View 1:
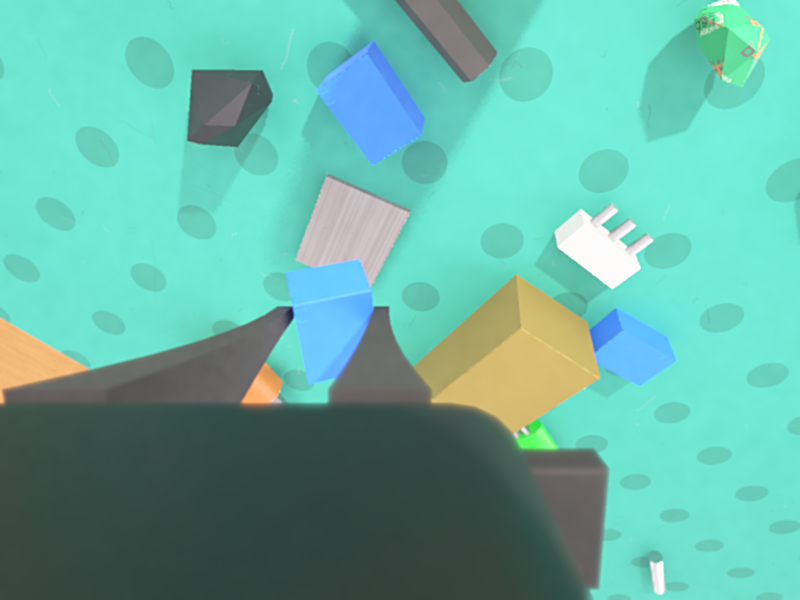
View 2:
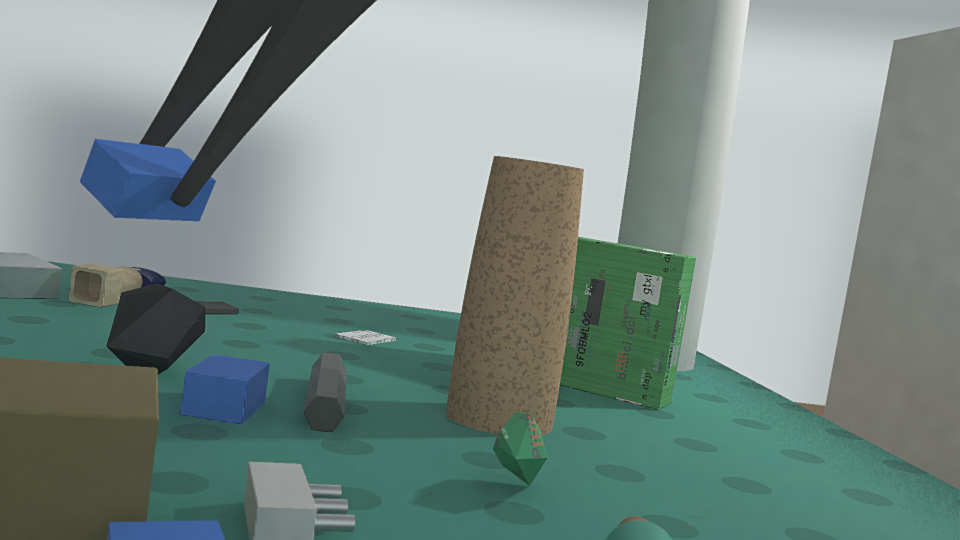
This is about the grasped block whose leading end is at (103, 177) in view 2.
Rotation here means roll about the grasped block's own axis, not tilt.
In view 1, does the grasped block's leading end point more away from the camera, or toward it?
Away
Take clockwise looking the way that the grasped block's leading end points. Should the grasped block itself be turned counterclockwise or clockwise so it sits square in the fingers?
Clockwise
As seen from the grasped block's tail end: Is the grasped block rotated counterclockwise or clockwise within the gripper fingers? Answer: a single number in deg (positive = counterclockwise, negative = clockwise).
16
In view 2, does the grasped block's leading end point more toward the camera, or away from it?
Toward
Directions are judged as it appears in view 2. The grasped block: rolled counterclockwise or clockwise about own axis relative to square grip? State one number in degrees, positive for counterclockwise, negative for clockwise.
-16
